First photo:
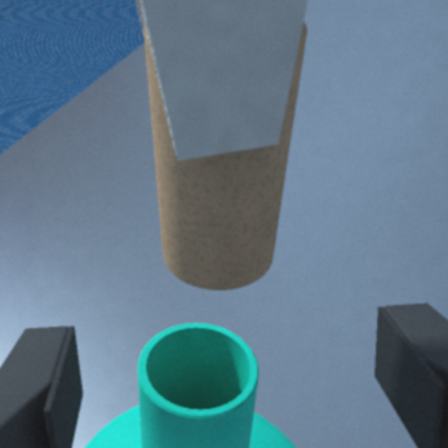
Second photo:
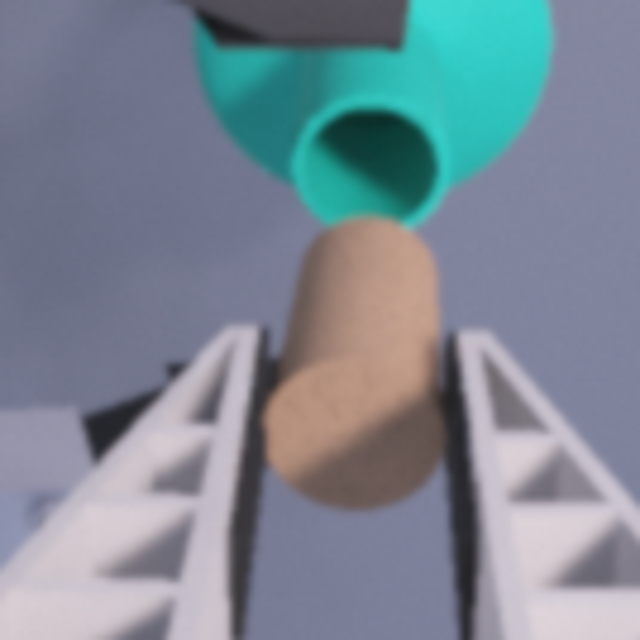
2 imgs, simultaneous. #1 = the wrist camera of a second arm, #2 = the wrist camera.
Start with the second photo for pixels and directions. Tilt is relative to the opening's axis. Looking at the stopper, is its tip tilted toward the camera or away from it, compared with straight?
away

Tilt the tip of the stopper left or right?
Left

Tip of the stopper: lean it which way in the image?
Left

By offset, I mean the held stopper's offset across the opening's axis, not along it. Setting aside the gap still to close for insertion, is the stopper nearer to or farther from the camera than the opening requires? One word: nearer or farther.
farther

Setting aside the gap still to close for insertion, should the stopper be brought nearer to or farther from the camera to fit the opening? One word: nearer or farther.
nearer

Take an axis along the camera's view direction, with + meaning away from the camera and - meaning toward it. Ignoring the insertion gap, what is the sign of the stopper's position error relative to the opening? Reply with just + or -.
+
